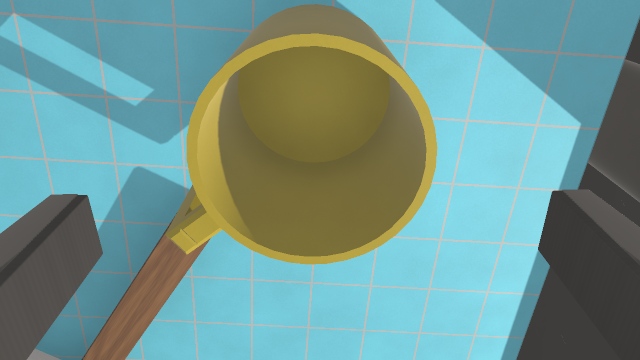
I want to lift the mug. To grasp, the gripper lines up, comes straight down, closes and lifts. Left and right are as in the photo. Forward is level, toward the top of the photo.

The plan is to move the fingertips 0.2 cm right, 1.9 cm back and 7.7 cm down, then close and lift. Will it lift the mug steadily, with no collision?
Yes
